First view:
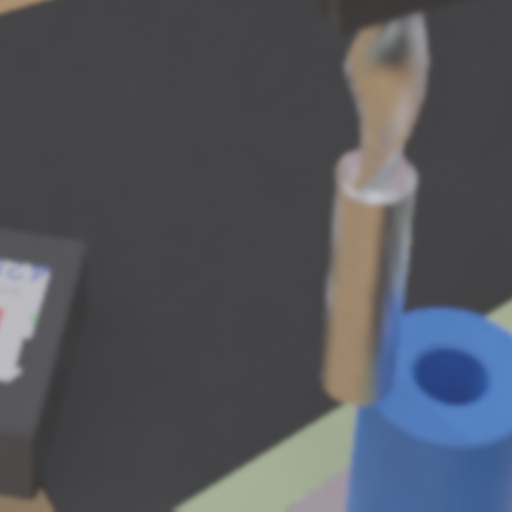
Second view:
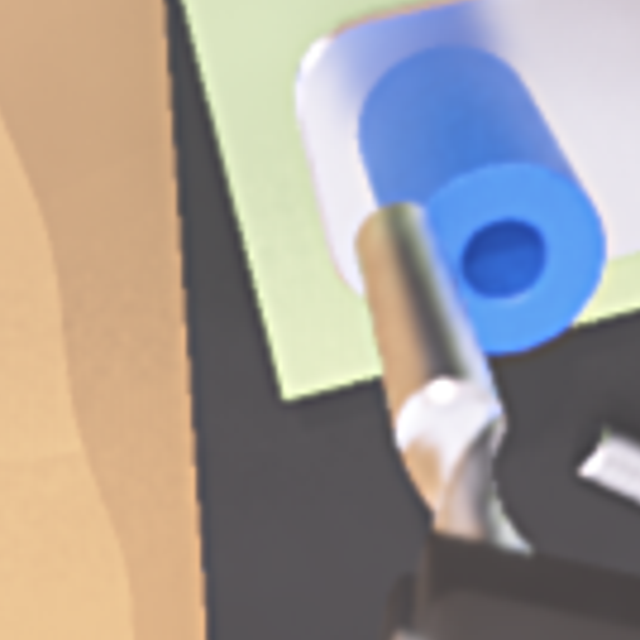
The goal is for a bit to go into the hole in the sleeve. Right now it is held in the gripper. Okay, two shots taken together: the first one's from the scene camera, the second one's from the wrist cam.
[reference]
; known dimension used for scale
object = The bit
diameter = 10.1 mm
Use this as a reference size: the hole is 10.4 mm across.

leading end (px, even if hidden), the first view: (357, 381)
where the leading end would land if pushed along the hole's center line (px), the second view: (396, 237)
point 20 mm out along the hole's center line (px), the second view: (544, 351)
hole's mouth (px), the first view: (452, 373)
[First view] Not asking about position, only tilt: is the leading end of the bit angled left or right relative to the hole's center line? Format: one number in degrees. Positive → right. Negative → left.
1.2
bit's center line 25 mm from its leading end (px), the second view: (429, 352)
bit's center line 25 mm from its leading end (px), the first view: (369, 252)
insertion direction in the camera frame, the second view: [-0.21, -0.38, 0.90]
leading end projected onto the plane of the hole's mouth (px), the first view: (357, 382)
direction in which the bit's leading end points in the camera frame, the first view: [0.00, 0.83, 0.56]
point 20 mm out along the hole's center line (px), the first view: (468, 271)
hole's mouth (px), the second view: (505, 262)
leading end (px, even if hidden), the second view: (397, 238)
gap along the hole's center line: 0 mm
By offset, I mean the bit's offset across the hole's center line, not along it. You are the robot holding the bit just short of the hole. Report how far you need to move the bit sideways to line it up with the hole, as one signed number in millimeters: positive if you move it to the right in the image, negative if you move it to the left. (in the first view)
+13 mm
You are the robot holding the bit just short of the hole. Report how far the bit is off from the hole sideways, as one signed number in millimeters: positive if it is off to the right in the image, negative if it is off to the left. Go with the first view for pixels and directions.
-13 mm
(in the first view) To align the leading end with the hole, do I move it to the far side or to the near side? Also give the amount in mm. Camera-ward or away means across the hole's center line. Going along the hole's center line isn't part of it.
far side, 5 mm
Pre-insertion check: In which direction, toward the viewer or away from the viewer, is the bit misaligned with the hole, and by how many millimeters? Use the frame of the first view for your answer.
Toward the viewer, 5 mm
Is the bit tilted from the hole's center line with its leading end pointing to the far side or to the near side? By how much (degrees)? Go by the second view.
far side, 0.7°
